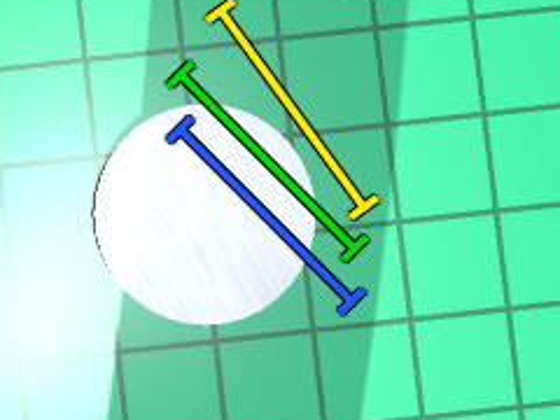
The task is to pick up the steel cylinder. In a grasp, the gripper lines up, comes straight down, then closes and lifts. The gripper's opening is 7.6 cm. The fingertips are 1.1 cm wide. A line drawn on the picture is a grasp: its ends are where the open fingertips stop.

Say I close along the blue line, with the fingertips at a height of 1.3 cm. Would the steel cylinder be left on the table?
Yes.
